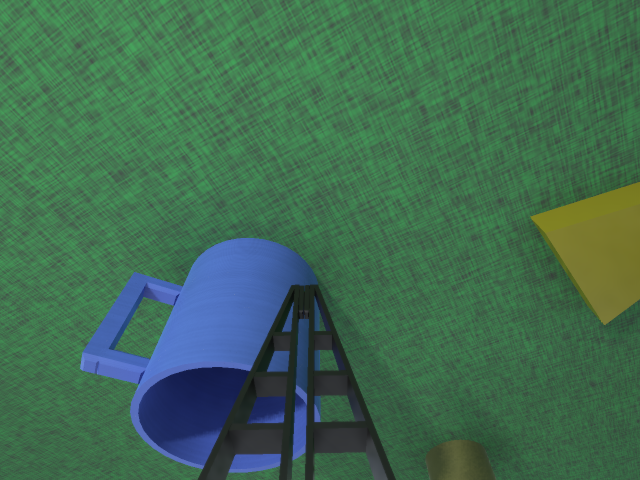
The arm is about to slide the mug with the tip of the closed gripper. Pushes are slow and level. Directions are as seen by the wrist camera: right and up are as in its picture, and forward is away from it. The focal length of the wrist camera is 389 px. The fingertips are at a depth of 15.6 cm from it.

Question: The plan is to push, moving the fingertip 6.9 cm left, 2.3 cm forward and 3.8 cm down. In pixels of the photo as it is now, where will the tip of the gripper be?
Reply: (156, 364)

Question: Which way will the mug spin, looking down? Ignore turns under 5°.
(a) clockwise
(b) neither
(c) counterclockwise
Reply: c

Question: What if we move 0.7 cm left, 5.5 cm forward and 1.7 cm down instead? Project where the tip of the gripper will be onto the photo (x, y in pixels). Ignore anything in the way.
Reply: (296, 306)

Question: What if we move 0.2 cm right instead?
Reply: (309, 288)

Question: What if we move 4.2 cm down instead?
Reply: (304, 394)

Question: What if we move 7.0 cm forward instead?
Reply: (309, 273)

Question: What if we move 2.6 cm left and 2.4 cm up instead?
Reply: (239, 228)

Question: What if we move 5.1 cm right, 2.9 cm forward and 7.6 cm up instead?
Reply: (414, 121)

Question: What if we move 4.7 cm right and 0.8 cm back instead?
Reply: (428, 291)

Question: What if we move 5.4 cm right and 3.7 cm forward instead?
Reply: (416, 279)
